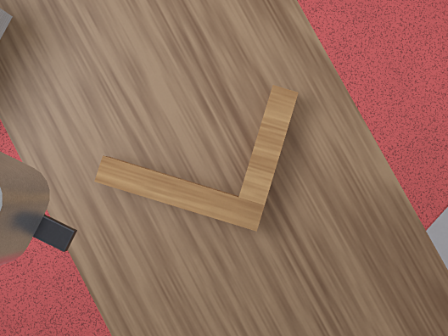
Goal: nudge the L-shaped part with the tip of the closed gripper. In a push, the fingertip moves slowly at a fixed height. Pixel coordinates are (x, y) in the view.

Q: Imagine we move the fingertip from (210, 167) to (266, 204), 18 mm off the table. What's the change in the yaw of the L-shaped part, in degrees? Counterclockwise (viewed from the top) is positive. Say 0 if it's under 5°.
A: 0
